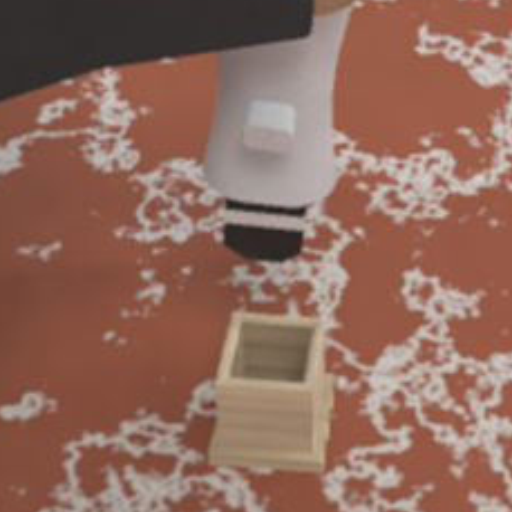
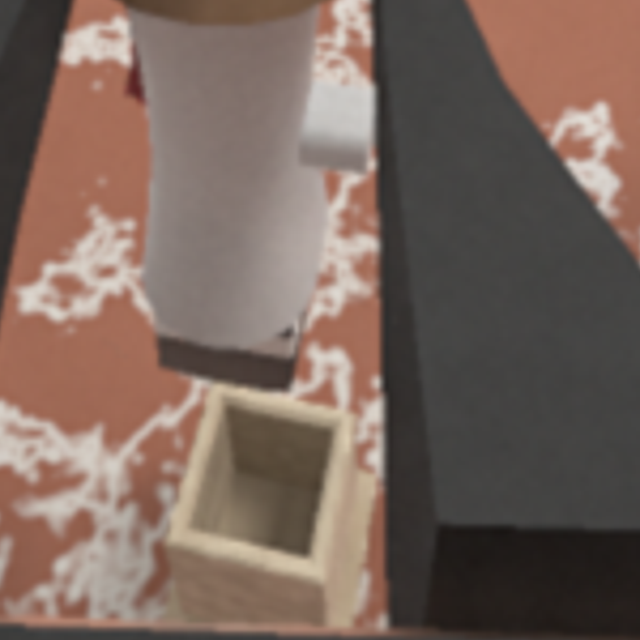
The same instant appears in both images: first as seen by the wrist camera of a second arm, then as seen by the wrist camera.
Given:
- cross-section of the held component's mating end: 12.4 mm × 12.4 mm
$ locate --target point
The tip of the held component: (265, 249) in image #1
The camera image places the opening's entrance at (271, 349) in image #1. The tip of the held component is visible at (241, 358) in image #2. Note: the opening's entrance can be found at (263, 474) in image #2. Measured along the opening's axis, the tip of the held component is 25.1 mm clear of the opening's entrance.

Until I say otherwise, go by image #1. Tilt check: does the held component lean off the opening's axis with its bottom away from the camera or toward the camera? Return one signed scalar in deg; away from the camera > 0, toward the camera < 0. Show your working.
If it were straight, the held component would be seen about 46° from end-on
It's seen about 43° from end-on
Its back end leans 46 - 43 = 3° toward the camera, so its bottom points away from the camera
Answer: 3

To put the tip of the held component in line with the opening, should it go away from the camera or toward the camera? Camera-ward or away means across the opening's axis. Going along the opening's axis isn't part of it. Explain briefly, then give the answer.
Image #1: bottom at (265, 249), opening at (271, 349)
Image #2: bottom at (241, 358), opening at (263, 474)
Let g be the gap along the axis, d the offset away from image #1's camera, and s the offset to the right in image #1
s ≈ -0.2 mm
In image #1 it looks 16.8 mm out along the axis: 0.65 g + 0.76 d = 16.8
In image #2 it looks -0.8 mm across the axis (right is positive): -0.98 d + 0.2 s = -0.8
Solving: g = 24.9 mm, d = 0.8 mm
Answer: Toward

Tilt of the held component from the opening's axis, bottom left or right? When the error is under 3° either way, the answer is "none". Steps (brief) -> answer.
Bottom at (265, 249)
30 mm back along its center line: (274, 111)
If it were straight, that would be at (258, 105)
The difference has a component of 14.9 px right
At about 6.81 px/mm, that's 14.9 / 6.81 = 2.2 mm
Its back end leans asin(2.2 / 30) = 4° that way, so its bottom points left
Answer: Left
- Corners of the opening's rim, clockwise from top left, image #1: (241, 319), (312, 324), (303, 380), (227, 374)
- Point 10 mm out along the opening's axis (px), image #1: (269, 312)
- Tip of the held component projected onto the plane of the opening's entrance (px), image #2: (257, 476)
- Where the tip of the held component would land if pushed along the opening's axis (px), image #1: (270, 346)

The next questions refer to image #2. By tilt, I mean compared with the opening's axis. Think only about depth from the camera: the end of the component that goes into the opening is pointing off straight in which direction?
Toward the camera

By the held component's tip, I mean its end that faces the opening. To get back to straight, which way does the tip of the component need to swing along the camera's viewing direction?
Away from the camera
